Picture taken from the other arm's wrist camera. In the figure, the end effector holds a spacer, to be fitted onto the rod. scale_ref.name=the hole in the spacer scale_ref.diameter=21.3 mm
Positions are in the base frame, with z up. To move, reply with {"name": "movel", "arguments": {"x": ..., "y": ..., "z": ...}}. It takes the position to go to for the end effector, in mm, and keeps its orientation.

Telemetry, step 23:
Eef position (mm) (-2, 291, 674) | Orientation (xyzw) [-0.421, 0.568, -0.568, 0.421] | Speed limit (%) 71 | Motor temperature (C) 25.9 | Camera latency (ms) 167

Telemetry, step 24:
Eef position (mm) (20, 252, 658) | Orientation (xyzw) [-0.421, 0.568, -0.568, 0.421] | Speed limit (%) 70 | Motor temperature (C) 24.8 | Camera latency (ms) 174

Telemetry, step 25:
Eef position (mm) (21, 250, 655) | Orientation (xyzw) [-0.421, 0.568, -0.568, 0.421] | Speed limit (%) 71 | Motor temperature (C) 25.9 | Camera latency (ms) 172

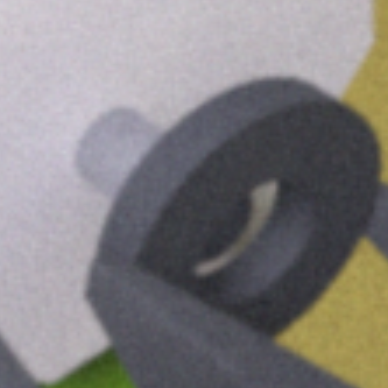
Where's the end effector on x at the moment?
21
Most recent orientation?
[-0.421, 0.568, -0.568, 0.421]
